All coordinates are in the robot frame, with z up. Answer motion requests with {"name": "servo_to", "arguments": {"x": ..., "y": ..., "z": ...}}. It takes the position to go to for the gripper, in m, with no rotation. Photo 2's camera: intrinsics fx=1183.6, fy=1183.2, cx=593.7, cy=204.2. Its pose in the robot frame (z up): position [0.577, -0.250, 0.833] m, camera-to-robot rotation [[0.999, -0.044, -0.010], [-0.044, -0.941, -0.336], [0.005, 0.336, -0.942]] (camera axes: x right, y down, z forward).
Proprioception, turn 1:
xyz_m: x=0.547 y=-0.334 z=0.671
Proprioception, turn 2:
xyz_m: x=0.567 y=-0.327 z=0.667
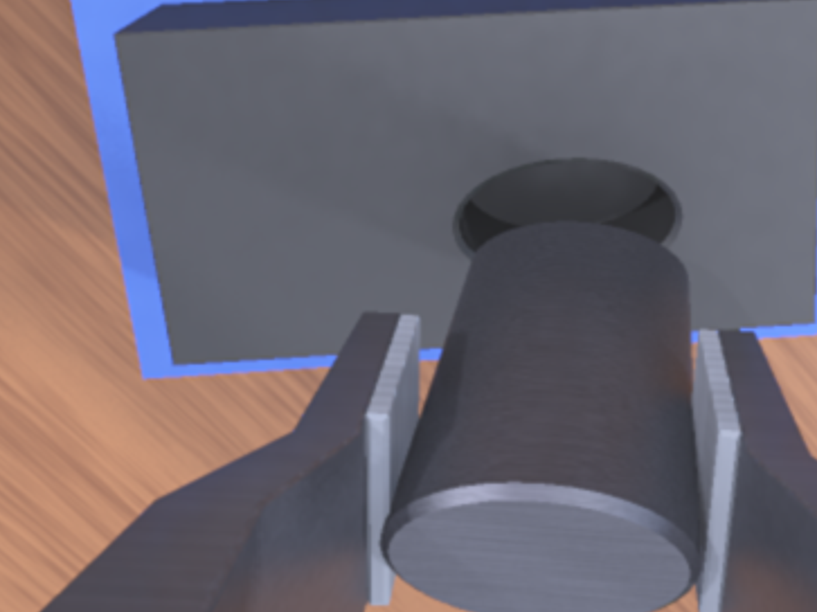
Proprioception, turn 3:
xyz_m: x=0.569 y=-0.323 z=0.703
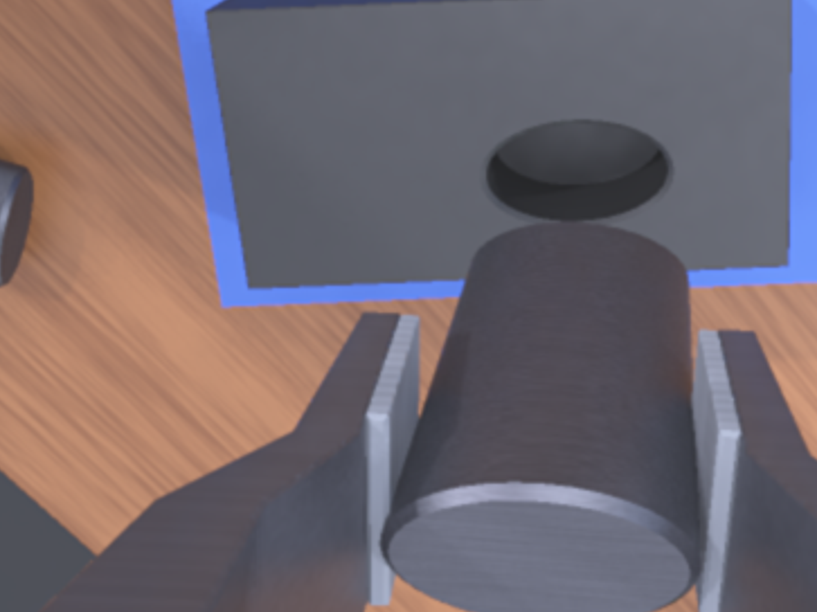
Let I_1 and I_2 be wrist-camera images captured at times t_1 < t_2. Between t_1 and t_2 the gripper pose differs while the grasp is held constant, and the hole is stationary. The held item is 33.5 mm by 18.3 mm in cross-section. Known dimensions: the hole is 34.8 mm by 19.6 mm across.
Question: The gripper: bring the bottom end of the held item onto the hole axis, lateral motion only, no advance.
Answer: {"name": "servo_to", "arguments": {"x": 0.568, "y": -0.322, "z": 0.703}}
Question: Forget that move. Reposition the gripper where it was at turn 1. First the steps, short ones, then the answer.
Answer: Now at x=0.569 y=-0.323 z=0.703
Move by x=-0.022 y=-0.011 z=-0.032
x: 0.569 - 0.022 = 0.547
y: -0.323 - 0.011 = -0.334
z: 0.703 - 0.032 = 0.671
Answer: {"name": "servo_to", "arguments": {"x": 0.547, "y": -0.334, "z": 0.671}}
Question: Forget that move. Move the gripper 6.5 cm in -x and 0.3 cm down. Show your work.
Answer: Now at x=0.569 y=-0.323 z=0.703
Move by x=-0.065 y=0.000 z=-0.003
x: 0.569 - 0.065 = 0.504
y: -0.323 + 0.000 = -0.323
z: 0.703 - 0.003 = 0.700
Answer: {"name": "servo_to", "arguments": {"x": 0.504, "y": -0.323, "z": 0.700}}
